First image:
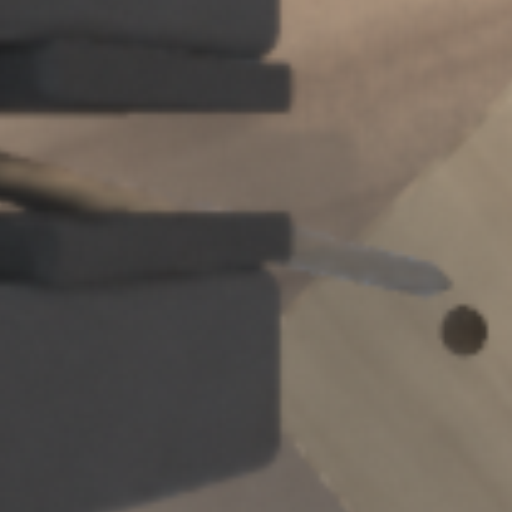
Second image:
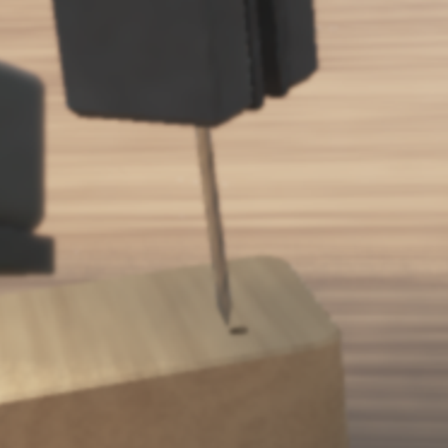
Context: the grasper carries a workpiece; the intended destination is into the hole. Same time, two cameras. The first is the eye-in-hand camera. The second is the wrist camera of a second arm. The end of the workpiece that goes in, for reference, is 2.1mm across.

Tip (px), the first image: (451, 285)
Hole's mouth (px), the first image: (463, 331)
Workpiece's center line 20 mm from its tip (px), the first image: (262, 240)
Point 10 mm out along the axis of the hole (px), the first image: (392, 345)
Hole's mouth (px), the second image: (239, 330)
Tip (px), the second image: (227, 325)
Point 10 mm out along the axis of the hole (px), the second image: (232, 263)
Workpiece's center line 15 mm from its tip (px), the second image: (215, 230)
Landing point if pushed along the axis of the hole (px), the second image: (228, 338)
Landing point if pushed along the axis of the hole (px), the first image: (464, 283)
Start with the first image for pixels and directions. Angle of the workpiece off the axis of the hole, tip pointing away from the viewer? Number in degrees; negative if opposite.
-3
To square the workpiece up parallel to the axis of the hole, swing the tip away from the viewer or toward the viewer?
Away
